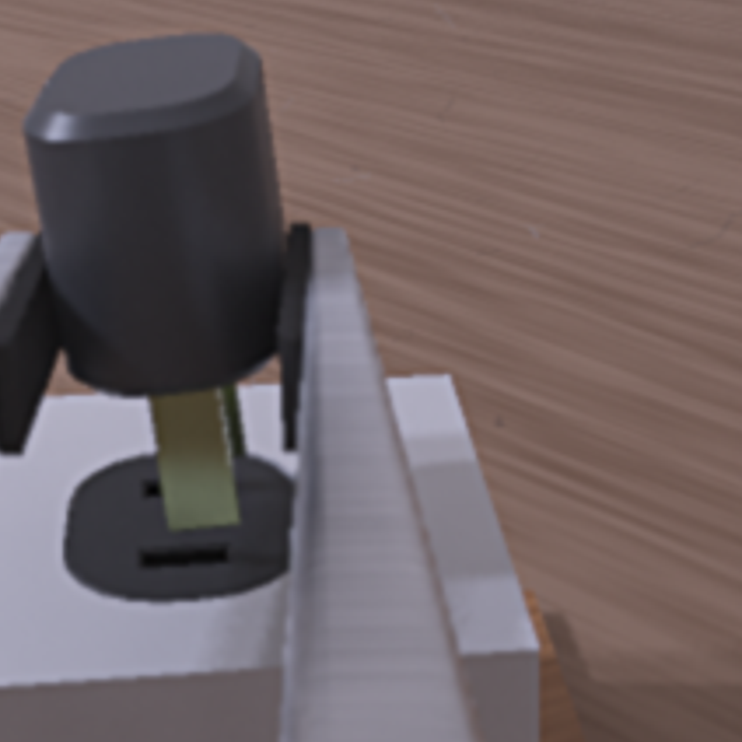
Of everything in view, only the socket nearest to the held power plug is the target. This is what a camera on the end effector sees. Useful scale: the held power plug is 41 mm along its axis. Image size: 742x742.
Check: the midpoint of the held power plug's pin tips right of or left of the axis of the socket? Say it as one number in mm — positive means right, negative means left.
2
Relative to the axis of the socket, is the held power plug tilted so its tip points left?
no
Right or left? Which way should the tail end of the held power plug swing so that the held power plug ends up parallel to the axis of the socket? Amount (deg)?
right, 6 degrees
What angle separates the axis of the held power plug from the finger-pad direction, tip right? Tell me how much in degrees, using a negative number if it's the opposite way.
6
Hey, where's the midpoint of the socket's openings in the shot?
(185, 519)
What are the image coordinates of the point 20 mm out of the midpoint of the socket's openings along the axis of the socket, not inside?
(176, 323)
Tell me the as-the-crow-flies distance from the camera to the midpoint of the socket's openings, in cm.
17.3 cm
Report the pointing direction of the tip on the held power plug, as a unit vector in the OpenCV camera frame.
[0.12, 0.95, 0.28]
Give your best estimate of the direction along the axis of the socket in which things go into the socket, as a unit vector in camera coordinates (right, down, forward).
[0.01, 0.96, 0.28]
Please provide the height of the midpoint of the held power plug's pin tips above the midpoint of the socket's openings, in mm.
3 mm
